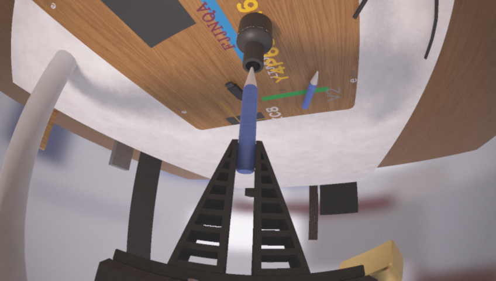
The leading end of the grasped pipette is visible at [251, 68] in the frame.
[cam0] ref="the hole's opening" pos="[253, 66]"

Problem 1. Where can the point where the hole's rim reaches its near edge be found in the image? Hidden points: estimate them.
[253, 61]

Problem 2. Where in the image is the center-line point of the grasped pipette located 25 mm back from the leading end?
[250, 87]

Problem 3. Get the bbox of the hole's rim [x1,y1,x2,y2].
[245, 60, 260, 71]

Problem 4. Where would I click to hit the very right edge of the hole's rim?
[260, 66]

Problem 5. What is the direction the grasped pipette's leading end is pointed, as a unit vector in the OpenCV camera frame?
[0.06, -0.90, 0.44]

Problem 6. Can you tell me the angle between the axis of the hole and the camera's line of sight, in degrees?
45

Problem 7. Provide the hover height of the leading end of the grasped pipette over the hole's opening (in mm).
3.9

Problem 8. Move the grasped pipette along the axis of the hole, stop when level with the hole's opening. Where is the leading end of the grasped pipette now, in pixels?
[252, 65]

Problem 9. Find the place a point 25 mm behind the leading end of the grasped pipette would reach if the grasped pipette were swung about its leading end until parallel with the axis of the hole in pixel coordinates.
[250, 88]

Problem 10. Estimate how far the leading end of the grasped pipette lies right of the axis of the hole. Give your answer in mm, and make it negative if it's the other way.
-0.9

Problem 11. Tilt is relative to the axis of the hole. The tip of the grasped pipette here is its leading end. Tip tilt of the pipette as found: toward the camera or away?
As found, the tip is tilted 3° away from the camera.

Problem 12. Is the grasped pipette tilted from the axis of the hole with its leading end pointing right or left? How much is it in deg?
0°
